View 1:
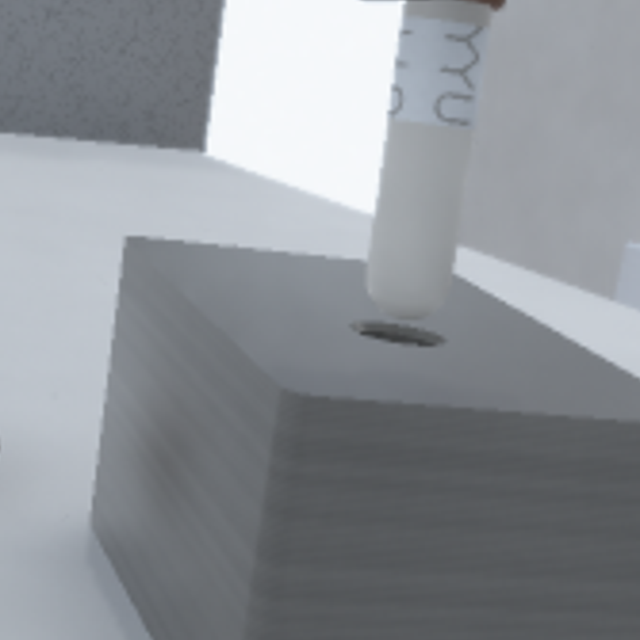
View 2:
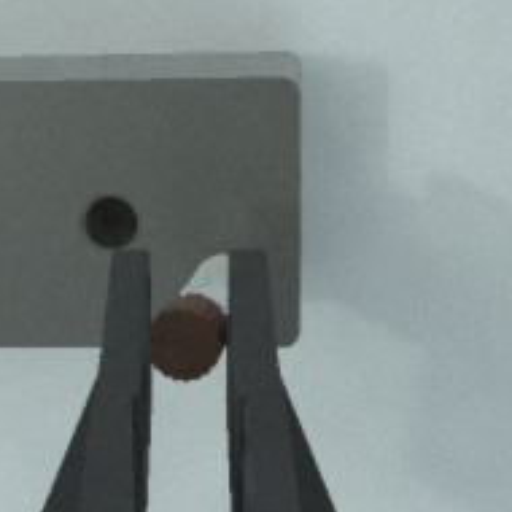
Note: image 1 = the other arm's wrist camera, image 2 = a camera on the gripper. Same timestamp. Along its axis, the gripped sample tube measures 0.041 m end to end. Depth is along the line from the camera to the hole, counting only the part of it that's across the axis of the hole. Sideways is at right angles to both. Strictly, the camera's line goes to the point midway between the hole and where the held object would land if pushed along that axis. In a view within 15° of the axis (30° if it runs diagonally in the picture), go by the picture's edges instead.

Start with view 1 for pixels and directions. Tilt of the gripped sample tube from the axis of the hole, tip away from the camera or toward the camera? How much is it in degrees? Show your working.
If it were straight, the gripped sample tube would be seen about 80° from end-on
It's seen about 85° from end-on
Its tail end leans 85 - 80 = 5° away from the camera, so its tip points toward the camera
Answer: toward, 5°

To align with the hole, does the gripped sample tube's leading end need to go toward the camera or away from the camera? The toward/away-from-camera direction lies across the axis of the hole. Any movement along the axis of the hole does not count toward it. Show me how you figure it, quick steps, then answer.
View 1: tip at (402, 319), hole at (397, 333)
View 2: tip at (225, 274), hole at (110, 224)
Let g be the gap along the axis, d the offset away from view 1's camera, and s the offset to the right in view 1
s ≈ 0.3 mm
In view 1 it looks 1.5 mm out along the axis: 0.98 g + 0.19 d = 1.5
In view 2 it looks 21.5 mm across the axis (right is positive): -0.98 d - 0.22 s = 21.5
Solving: g = 5.8 mm, d = -22.0 mm
Answer: away
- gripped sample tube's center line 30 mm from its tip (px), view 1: (445, 25)
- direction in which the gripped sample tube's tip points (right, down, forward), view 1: [-0.14, 0.97, 0.20]
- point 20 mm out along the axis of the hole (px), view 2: (93, 252)
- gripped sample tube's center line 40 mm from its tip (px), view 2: (184, 343)
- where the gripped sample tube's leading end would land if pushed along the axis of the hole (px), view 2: (227, 266)
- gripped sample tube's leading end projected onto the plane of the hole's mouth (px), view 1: (393, 372)
